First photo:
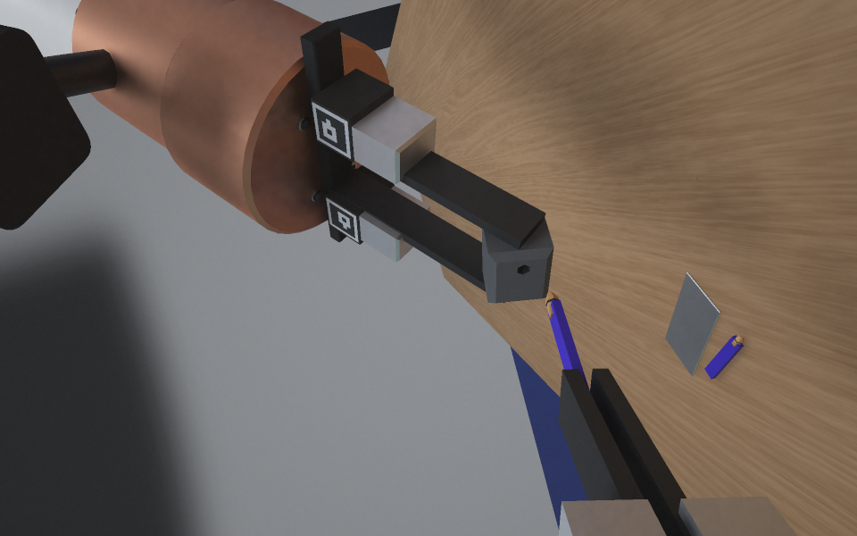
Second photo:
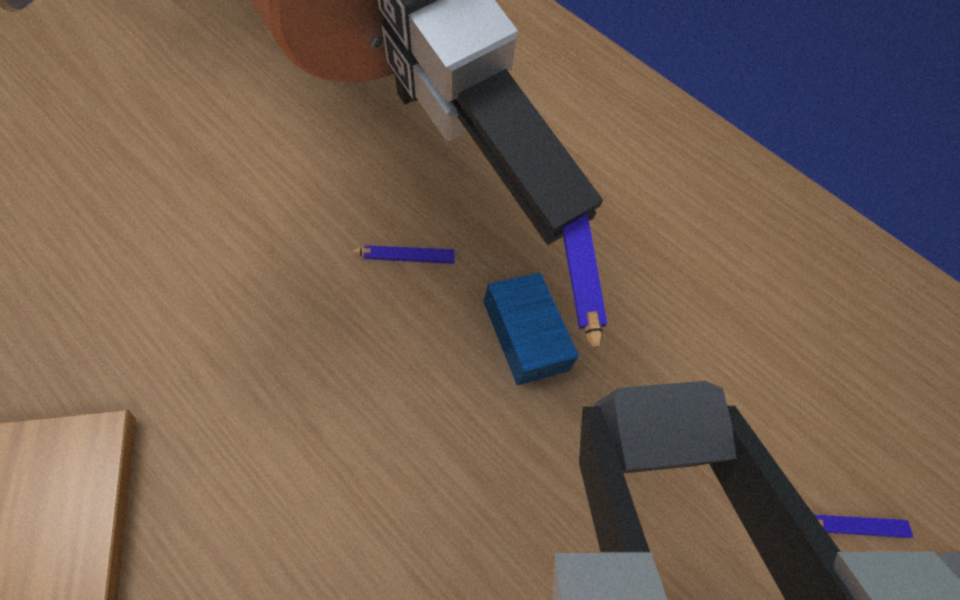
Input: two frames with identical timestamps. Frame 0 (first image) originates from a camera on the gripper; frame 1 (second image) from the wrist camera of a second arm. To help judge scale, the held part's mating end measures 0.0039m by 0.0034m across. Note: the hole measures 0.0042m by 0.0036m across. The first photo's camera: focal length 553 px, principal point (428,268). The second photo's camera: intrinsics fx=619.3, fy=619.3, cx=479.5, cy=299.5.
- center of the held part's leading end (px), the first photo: (549,293)
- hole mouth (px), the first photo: (523,269)
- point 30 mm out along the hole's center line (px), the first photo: (544,354)
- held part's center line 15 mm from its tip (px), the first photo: (563,337)
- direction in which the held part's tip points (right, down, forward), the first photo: [-0.09, -0.73, 0.67]
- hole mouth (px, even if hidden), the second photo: (624,393)
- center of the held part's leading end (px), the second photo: (596,346)
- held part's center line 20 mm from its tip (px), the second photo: (582,267)
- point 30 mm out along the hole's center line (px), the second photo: (601,265)
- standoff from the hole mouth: 12.1 mm
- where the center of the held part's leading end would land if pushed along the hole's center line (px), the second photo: (605,399)
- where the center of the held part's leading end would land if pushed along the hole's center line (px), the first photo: (541,262)
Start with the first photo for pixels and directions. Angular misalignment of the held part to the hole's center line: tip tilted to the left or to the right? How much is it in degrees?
1.3 deg left
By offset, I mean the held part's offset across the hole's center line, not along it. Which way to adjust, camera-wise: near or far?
Far.
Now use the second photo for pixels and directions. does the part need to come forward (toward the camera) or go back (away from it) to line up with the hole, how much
forward, 3.8 mm
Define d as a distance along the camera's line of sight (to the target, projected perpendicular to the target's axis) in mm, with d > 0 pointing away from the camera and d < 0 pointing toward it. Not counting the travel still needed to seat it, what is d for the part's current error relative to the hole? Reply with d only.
3.8
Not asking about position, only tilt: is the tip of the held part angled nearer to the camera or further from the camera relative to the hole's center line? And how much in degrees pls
1.2 deg nearer
